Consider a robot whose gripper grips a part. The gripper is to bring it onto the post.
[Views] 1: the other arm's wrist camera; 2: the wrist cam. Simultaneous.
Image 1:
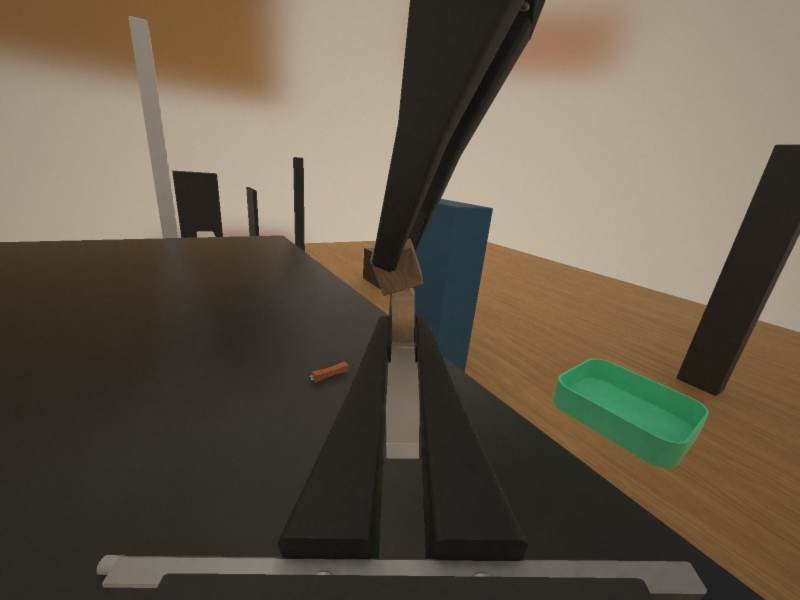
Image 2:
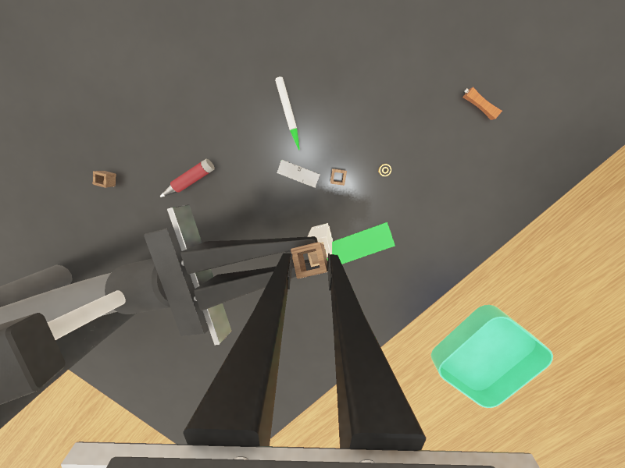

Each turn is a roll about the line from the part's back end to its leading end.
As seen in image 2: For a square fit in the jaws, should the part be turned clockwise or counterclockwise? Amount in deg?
clockwise, 15°

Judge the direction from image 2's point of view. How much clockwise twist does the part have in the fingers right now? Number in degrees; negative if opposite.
-15

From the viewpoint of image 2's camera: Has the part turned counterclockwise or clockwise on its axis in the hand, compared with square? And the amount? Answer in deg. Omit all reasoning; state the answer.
counterclockwise, 15°
